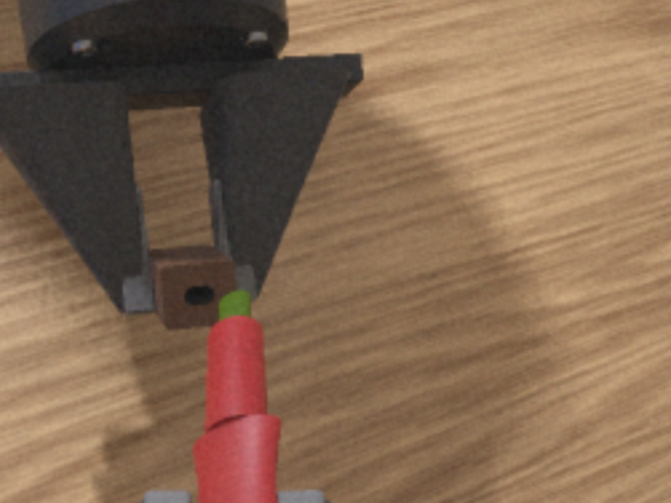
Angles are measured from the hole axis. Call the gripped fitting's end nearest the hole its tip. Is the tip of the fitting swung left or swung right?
It's swung right.

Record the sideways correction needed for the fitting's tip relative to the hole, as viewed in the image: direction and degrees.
Left, 12°

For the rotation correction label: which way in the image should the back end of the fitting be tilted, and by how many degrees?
Right, 12°

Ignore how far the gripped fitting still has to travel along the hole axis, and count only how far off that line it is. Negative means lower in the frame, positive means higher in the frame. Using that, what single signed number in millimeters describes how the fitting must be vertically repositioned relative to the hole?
-2.5 mm

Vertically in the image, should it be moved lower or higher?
Lower

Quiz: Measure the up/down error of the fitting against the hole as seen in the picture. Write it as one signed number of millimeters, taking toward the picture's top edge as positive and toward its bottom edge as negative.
+2.5 mm

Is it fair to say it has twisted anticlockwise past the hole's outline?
Yes

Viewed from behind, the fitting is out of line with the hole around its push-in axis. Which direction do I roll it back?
Clockwise

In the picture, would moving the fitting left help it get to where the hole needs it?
Yes

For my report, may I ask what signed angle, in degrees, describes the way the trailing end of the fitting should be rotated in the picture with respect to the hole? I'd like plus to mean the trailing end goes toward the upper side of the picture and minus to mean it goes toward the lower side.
+22°
